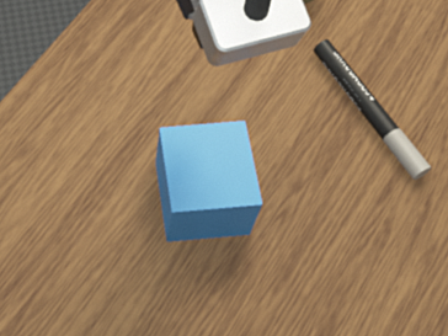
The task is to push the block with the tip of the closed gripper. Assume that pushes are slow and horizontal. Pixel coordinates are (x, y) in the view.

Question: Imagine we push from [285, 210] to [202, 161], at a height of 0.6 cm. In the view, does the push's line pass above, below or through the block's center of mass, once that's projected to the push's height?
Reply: Above it

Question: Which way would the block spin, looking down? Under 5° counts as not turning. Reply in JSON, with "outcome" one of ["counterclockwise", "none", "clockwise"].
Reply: {"outcome": "counterclockwise"}
